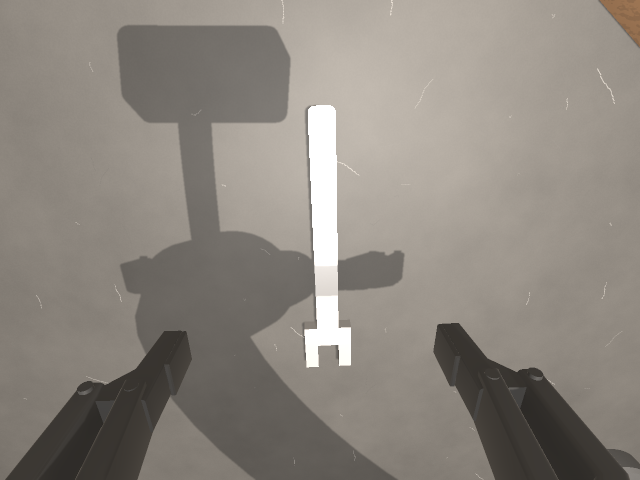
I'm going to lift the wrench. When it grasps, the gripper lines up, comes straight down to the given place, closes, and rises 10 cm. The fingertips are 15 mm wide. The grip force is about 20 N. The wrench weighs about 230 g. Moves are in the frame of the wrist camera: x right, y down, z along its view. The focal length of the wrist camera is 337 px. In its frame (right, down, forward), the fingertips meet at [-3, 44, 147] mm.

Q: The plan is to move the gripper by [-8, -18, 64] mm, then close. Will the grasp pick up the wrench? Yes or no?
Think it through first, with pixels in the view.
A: Open fingertips: [216, 284] and [387, 280]
Their height above the table: 23 mm
Way in: clear.
Between the pads: nothing. They close 14 mm short of it.
Answer: No

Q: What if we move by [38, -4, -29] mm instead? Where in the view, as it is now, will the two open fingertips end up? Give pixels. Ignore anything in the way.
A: [267, 358] and [570, 349]

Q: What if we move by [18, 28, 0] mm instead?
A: [231, 409] and [476, 401]
